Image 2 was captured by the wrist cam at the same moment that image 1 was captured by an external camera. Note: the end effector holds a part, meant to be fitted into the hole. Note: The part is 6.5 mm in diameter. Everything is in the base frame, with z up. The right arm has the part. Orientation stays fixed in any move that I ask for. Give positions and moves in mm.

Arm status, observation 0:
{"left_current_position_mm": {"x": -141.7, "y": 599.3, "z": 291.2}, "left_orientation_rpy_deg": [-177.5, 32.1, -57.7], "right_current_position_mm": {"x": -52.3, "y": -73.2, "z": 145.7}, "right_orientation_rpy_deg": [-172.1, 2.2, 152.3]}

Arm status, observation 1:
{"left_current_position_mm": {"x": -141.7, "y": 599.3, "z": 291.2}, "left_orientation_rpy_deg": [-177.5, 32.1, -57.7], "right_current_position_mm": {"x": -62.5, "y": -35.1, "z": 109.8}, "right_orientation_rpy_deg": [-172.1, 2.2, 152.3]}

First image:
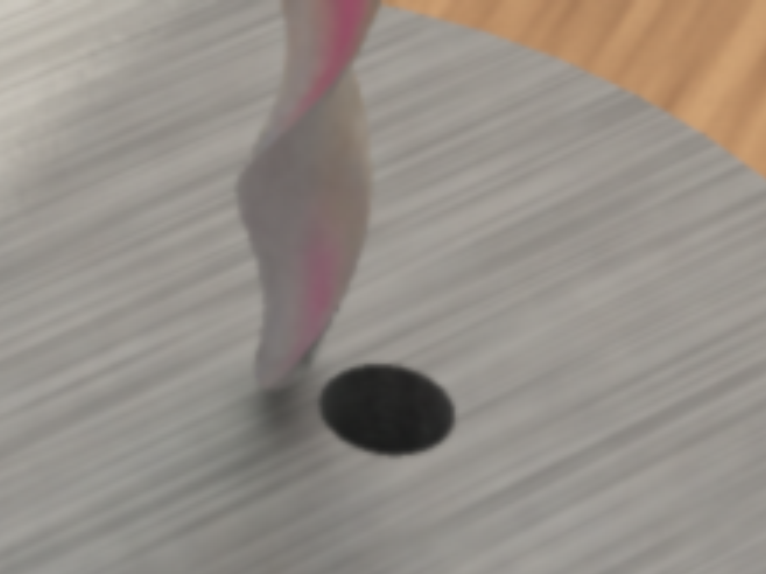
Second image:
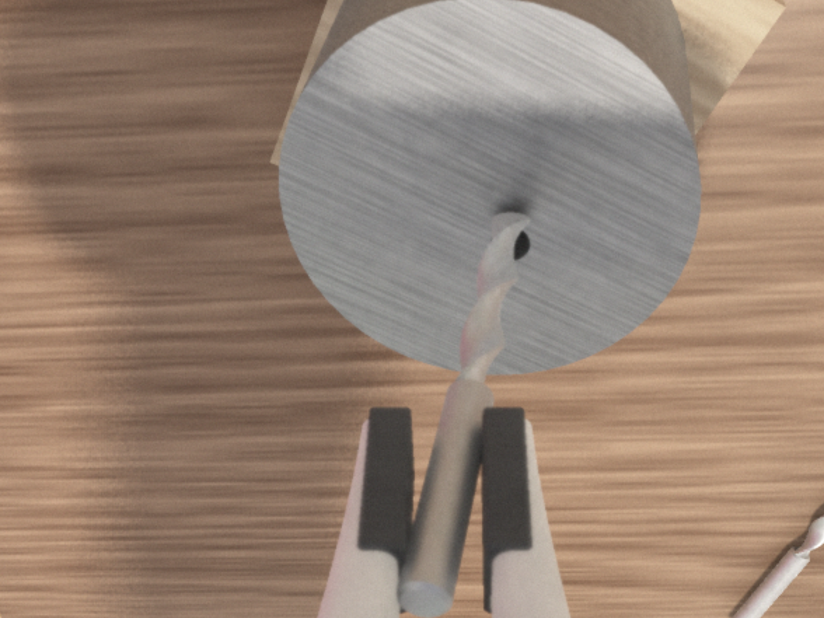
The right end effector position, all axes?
{"x": -62.5, "y": -35.1, "z": 109.8}
